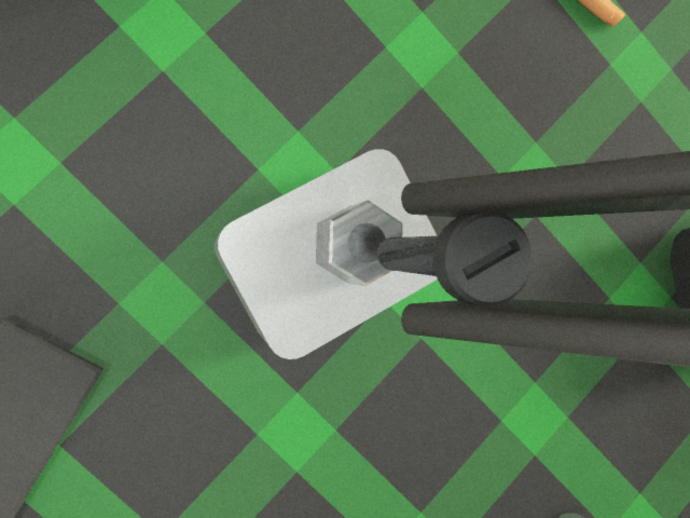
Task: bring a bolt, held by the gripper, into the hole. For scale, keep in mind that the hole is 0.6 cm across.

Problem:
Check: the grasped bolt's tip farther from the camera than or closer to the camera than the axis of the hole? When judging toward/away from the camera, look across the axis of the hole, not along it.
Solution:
farther
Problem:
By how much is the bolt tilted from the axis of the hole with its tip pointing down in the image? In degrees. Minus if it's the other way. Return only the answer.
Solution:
-1
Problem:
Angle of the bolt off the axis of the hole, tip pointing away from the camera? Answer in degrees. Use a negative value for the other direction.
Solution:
-1
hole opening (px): (367, 242)
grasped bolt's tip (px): (392, 253)
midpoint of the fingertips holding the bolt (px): (454, 258)
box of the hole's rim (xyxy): [347, 223, 386, 262]
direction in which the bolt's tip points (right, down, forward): [-0.23, -0.02, 0.97]
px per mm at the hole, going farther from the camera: 6.5
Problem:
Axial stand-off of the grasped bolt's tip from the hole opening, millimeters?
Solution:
Hard to tell from nearly end-on: probably 0 to 4 mm. A side view would settle it.
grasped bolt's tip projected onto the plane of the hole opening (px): (388, 253)
